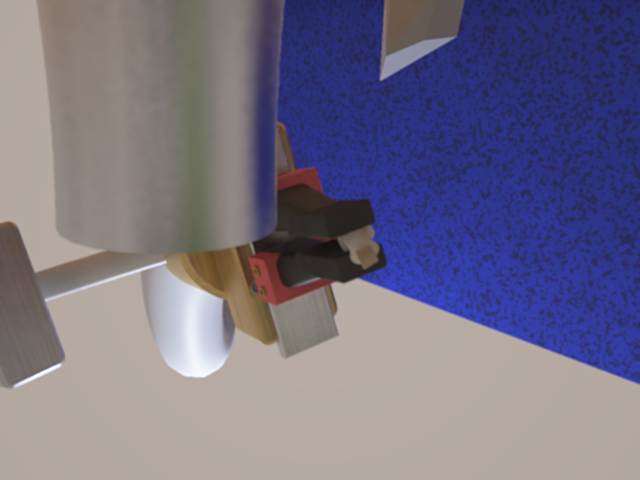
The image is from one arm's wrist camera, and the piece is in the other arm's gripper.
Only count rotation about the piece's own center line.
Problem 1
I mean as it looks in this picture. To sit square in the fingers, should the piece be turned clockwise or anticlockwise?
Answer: clockwise

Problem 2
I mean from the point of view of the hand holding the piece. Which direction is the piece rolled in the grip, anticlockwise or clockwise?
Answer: clockwise

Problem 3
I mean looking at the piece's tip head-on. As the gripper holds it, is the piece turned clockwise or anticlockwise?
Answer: anticlockwise

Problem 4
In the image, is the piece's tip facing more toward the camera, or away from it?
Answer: toward
